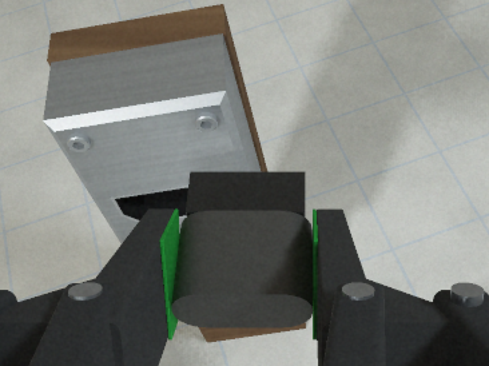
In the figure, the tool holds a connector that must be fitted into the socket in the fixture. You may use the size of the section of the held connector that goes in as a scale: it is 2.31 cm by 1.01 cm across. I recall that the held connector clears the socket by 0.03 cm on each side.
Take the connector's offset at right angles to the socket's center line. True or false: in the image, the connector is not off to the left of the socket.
True
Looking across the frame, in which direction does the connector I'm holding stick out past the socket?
To the right.
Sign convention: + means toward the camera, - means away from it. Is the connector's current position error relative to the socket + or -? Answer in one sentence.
The error is +.
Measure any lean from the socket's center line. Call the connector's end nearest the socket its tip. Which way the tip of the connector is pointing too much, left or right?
It points too much to the right.
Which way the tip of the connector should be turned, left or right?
It should be turned to the left.
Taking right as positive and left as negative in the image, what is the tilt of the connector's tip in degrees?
6°
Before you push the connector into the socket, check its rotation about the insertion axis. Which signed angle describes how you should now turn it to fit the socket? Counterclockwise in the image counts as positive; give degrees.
+7°
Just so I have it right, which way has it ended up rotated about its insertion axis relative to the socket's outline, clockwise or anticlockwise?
Clockwise
